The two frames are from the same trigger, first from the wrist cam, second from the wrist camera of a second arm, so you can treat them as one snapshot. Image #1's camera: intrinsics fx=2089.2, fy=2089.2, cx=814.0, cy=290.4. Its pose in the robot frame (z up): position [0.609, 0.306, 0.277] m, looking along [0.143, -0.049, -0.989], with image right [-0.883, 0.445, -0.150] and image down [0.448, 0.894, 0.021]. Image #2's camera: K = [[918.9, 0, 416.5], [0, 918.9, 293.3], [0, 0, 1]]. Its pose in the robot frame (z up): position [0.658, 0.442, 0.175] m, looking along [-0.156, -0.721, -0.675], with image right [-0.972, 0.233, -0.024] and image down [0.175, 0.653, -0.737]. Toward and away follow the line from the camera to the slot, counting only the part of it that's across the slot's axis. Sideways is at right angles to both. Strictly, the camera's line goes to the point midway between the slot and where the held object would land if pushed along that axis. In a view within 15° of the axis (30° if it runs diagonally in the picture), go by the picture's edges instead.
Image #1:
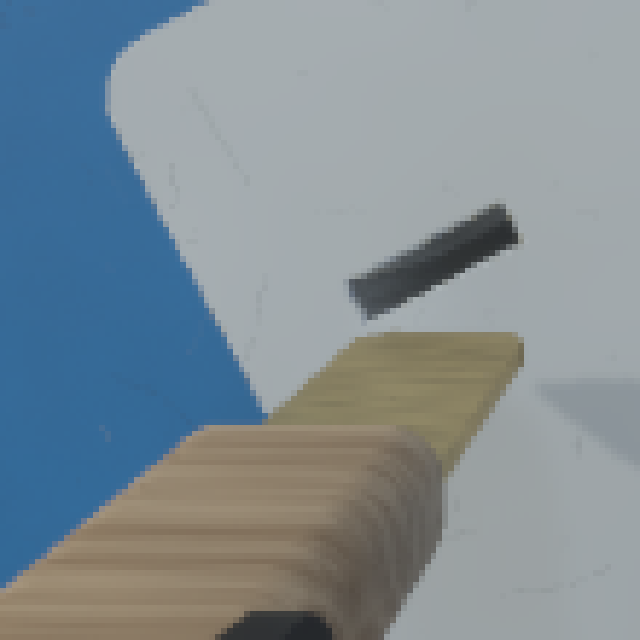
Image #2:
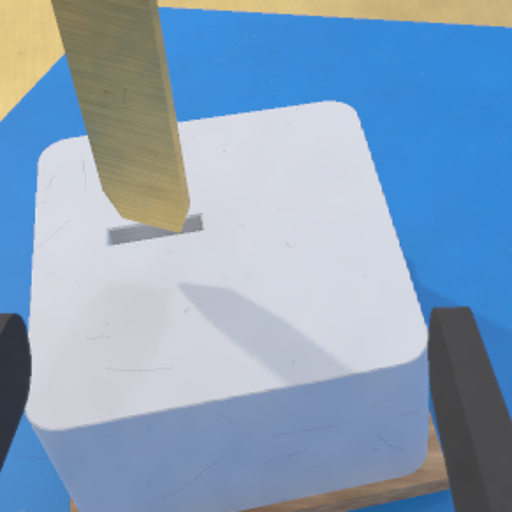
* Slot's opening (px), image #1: (433, 263)
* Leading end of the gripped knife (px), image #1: (452, 336)
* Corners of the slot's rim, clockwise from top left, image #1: (347, 284), (501, 203), (521, 241), (367, 322)
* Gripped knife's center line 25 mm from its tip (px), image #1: (408, 386)
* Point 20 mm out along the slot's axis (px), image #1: (378, 280)
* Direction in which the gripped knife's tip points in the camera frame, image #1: [0.00, -0.17, 0.98]
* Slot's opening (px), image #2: (155, 229)
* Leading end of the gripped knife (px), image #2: (152, 223)
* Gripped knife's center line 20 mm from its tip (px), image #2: (137, 154)
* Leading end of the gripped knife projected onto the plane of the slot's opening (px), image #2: (161, 254)
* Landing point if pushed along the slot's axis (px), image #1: (475, 325)
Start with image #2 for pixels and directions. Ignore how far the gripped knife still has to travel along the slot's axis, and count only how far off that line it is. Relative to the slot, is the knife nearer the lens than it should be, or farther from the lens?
Nearer
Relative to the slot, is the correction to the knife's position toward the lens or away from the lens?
Away from the lens
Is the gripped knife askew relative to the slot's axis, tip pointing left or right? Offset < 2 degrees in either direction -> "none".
Left
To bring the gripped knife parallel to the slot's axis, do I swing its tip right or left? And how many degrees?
3 degrees right
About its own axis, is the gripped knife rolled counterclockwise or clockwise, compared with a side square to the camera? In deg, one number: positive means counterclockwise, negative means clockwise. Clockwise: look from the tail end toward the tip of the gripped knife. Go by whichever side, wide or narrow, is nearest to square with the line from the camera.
-33
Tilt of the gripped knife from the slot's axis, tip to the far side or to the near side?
Far side
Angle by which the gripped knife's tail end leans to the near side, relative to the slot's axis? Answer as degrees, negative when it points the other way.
+7
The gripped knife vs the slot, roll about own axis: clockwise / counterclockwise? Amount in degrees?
28 degrees clockwise
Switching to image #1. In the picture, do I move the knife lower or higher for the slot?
Move it higher in the picture.
